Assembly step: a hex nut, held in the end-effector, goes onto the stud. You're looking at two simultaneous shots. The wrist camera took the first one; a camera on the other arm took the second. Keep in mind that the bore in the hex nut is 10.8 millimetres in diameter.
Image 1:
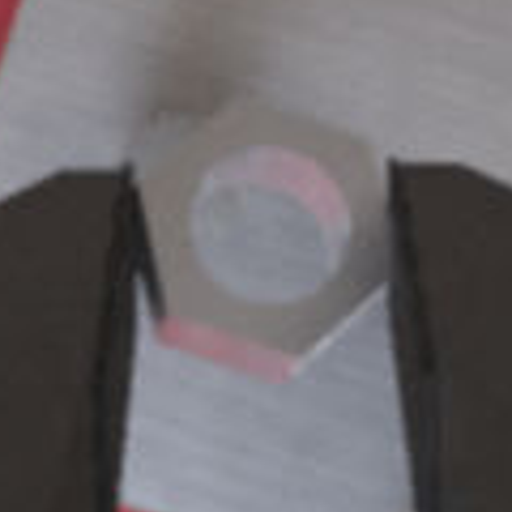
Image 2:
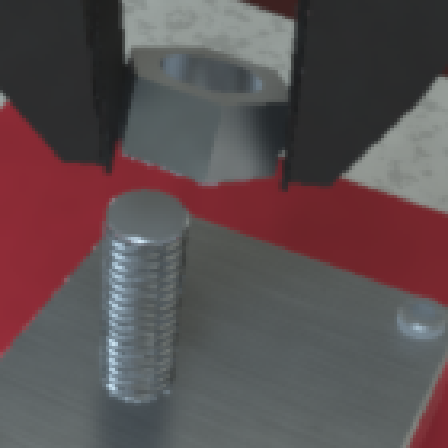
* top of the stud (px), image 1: (179, 180)
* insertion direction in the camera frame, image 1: [-0.02, 0.02, 1.00]
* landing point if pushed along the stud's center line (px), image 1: (245, 252)
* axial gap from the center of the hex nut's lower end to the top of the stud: 14.1 mm
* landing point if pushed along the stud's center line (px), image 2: (184, 250)
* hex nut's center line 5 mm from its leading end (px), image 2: (203, 105)
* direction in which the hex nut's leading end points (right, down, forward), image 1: [-0.12, 0.30, 0.95]
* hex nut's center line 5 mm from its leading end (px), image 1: (262, 238)
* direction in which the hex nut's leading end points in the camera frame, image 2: [-0.20, 0.93, 0.32]
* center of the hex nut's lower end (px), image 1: (252, 257)
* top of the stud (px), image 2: (147, 214)
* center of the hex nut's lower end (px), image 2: (193, 149)
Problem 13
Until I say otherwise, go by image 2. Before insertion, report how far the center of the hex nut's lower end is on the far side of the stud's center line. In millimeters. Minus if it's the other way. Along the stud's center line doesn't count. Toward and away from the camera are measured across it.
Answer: -5.8
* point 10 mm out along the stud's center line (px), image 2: (152, 144)
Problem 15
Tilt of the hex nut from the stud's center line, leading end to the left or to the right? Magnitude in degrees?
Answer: 7° left
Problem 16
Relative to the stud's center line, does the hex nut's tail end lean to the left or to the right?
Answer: right
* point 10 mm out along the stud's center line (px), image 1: (180, 180)
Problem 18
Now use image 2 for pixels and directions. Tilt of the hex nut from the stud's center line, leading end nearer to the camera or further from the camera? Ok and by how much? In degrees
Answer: 16° nearer
